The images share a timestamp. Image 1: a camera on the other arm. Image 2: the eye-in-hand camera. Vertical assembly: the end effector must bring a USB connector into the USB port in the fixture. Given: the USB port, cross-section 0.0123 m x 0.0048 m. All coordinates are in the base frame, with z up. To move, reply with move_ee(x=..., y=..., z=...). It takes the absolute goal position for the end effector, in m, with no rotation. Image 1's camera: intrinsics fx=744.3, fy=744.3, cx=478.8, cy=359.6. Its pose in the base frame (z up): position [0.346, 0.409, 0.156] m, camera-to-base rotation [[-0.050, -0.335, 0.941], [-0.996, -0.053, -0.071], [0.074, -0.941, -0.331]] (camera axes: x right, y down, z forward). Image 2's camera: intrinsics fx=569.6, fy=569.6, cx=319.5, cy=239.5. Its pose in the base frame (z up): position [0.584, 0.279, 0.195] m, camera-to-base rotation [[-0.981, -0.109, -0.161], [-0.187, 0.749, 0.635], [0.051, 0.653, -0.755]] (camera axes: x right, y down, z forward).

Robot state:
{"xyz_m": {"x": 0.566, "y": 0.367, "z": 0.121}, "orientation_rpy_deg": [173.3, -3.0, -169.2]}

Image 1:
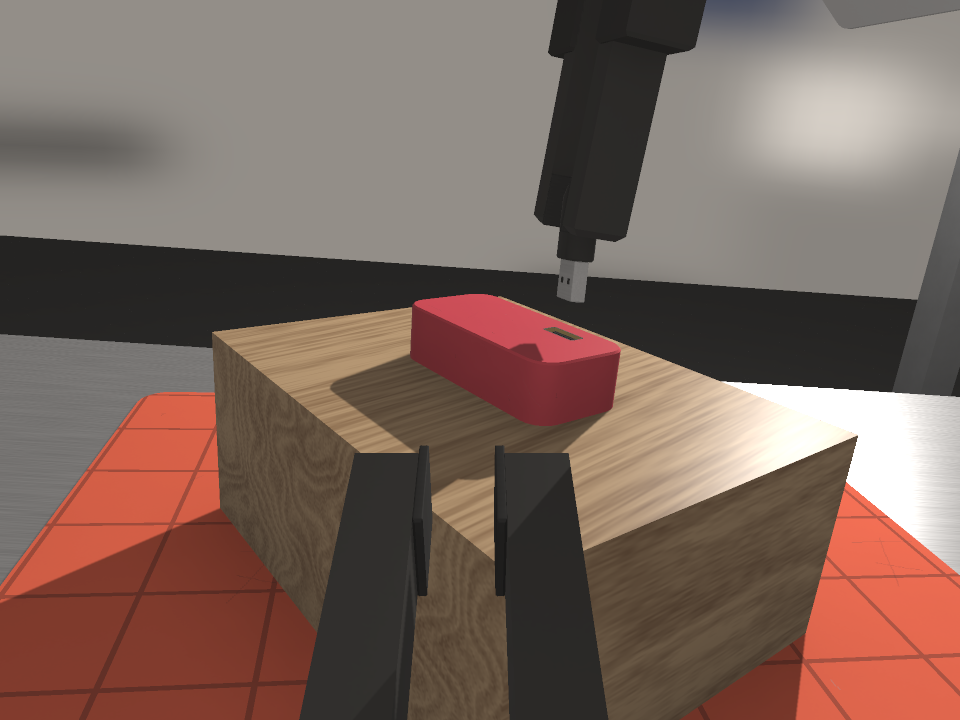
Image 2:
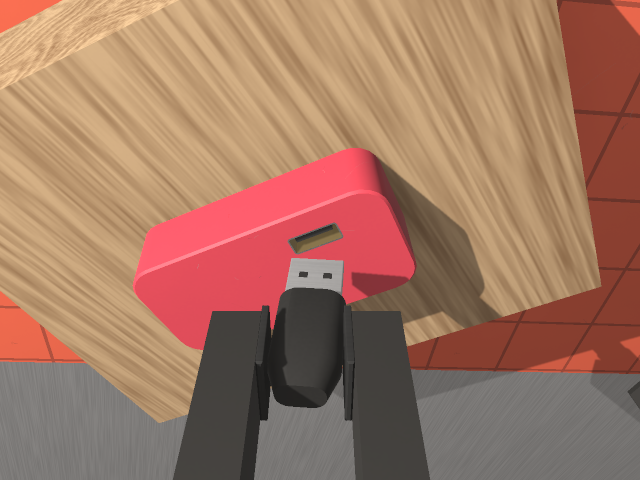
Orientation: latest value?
[173.3, -3.0, -169.2]
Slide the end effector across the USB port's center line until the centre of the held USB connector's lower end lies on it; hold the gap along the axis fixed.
move_ee(x=0.566, y=0.368, z=0.121)
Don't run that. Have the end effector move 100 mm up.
move_ee(x=0.566, y=0.367, z=0.221)
